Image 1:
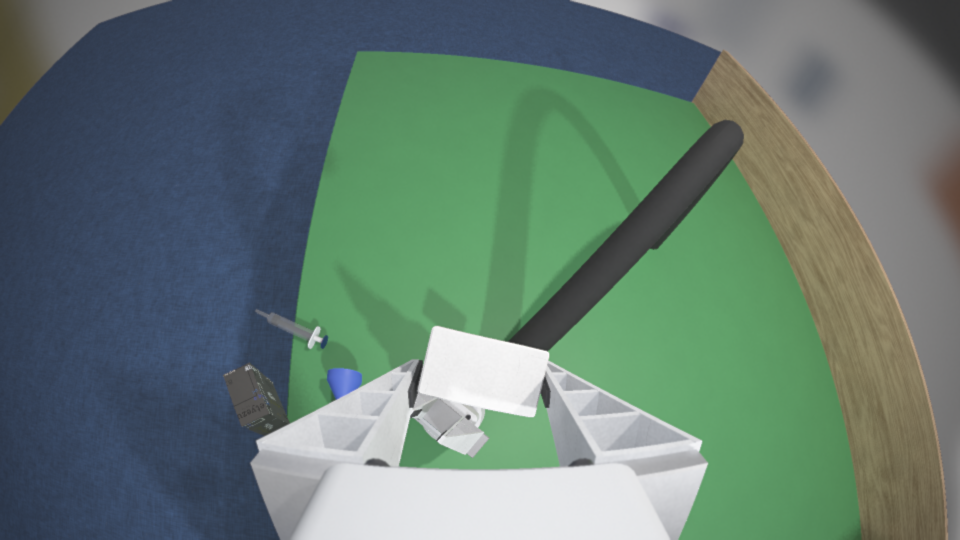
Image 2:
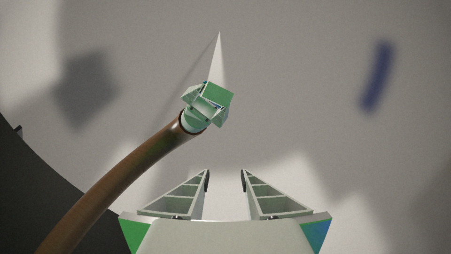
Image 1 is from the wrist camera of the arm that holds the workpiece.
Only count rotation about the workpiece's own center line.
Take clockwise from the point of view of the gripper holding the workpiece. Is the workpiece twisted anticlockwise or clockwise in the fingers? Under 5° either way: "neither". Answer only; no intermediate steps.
Clockwise
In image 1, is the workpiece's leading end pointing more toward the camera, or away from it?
Away
